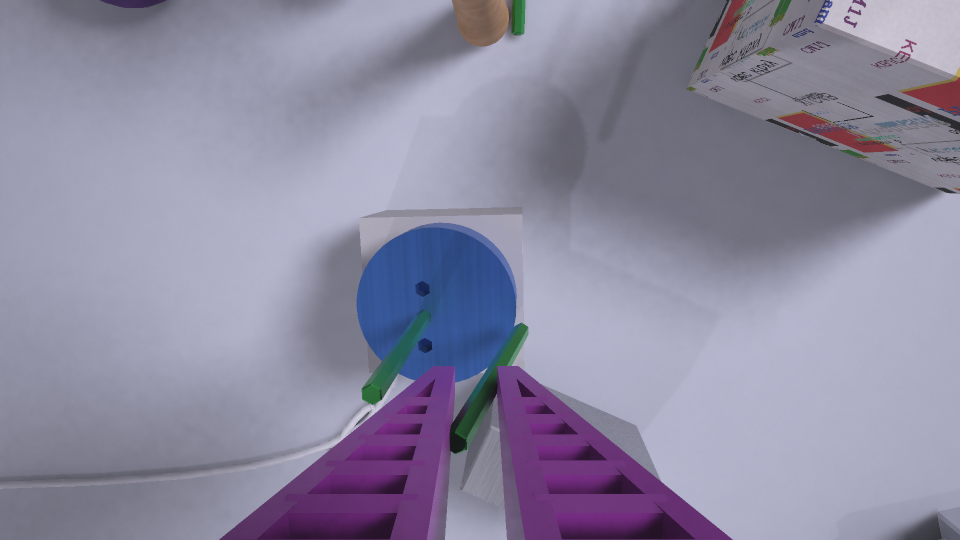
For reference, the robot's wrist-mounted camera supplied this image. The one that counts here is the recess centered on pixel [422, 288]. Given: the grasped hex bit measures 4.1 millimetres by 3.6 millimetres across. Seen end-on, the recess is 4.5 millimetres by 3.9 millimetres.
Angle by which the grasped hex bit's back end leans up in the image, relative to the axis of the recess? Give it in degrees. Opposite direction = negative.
-2
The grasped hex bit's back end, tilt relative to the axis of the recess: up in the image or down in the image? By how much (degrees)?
Down, 2°
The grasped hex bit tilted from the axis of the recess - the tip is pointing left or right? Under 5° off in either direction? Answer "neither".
Right
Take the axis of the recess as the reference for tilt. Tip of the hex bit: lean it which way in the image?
Left
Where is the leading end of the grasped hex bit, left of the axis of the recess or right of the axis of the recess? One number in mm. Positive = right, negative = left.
27
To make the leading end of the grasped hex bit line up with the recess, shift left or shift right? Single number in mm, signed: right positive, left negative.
-27
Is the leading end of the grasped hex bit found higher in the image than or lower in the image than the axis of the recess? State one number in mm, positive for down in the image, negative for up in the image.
9
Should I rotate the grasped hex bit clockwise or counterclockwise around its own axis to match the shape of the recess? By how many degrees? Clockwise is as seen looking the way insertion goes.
Counterclockwise, 2°
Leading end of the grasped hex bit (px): x=521, y=330
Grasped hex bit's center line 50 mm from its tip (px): x=470, y=417
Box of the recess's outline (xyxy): [415, 281, 429, 296]
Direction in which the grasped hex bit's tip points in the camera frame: [0.25, -0.21, 0.94]
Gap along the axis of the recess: 8 mm
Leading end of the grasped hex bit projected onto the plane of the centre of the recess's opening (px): x=521, y=322
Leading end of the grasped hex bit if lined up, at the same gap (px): x=417, y=295
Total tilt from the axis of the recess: 10°
